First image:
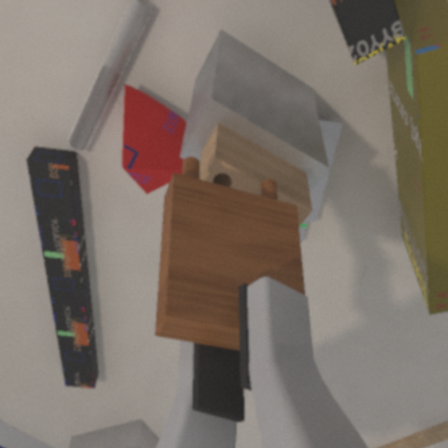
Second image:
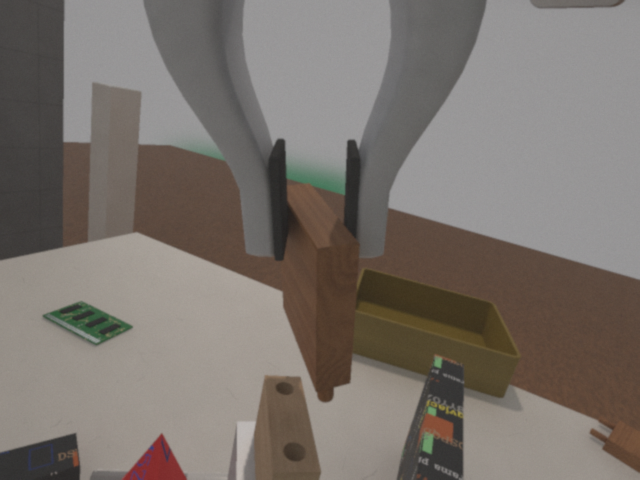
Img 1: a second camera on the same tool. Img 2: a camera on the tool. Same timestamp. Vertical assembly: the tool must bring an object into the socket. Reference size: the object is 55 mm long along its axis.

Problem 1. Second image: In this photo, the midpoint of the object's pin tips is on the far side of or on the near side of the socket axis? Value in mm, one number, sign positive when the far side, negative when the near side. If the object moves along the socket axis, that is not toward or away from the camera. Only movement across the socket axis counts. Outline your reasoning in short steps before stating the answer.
The second image: tip at [313, 366], socket at [289, 416]
The first image: tip at [230, 172], socket at [255, 199]
Let g be the gap along the axis, d the offset away from the second image's camera, and s the offset to the right in the second image
s ≈ 3.7 mm
In the second image it looks 15.8 mm out along the axis: 0.75 g + 0.67 d - 0.01 s = 15.8
In the first image it looks -7.7 mm out along the axis: 0.52 g - 0.65 d - 0.56 s = -7.7
Solving: g = 7.8 mm, d = 14.9 mm
=> 14.9
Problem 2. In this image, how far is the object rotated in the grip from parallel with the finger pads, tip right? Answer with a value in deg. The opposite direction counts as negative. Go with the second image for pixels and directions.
0
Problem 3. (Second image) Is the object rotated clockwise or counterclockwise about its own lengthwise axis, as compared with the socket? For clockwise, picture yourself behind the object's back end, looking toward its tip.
Counterclockwise
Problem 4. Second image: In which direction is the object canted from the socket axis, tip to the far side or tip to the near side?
Far side
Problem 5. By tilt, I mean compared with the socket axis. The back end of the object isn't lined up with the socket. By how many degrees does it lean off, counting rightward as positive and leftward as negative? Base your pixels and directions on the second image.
-9°
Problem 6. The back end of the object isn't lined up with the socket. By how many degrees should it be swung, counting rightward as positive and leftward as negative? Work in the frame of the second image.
+9°
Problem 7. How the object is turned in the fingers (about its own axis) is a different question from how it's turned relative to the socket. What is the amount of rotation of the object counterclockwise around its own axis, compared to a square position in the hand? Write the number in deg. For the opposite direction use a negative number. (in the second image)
19
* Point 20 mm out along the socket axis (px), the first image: [255, 235]
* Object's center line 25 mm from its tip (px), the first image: [232, 241]
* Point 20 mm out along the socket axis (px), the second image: [302, 358]
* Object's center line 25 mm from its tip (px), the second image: [312, 304]
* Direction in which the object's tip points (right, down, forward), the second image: [-0.01, 0.87, 0.50]
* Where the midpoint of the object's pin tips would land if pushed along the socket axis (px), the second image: [308, 386]
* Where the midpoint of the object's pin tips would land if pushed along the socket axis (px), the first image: [231, 159]
